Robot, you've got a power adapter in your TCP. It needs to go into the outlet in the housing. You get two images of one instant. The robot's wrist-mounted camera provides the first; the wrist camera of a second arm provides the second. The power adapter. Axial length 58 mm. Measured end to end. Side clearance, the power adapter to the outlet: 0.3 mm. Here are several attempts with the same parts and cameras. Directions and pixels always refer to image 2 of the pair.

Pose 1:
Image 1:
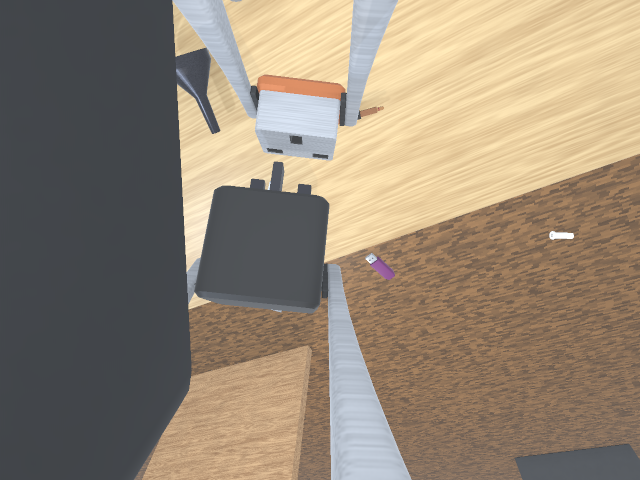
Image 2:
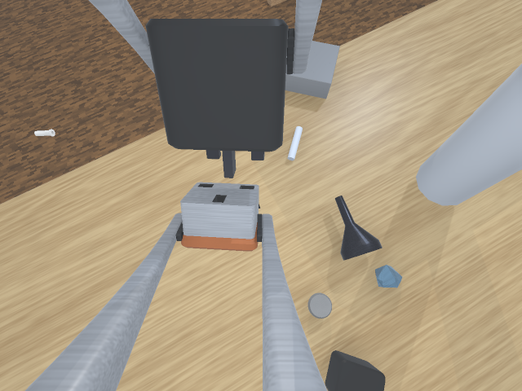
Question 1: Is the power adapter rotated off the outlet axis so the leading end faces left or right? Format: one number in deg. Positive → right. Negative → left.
2
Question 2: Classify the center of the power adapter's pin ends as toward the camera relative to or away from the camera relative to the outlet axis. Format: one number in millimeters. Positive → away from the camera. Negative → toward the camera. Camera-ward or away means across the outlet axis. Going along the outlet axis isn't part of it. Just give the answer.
-3
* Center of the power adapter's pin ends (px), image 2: [232, 166]
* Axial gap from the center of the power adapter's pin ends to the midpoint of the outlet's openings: 14 mm

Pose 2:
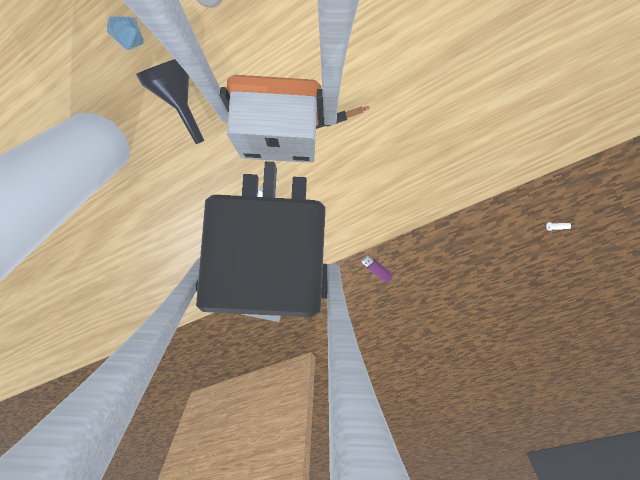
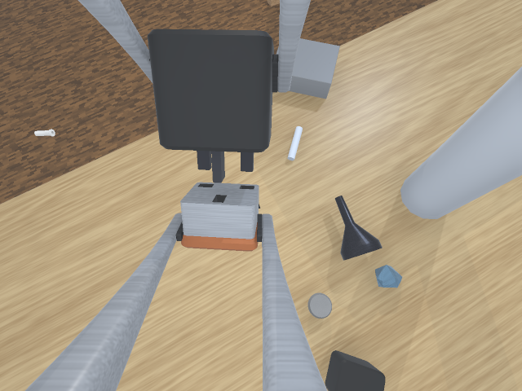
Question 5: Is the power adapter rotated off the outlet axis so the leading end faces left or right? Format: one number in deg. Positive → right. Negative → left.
0
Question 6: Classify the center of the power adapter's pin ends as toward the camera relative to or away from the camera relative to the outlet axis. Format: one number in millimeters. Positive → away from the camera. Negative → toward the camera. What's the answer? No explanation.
0
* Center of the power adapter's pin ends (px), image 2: [222, 175]
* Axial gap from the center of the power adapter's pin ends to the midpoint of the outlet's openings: 9 mm
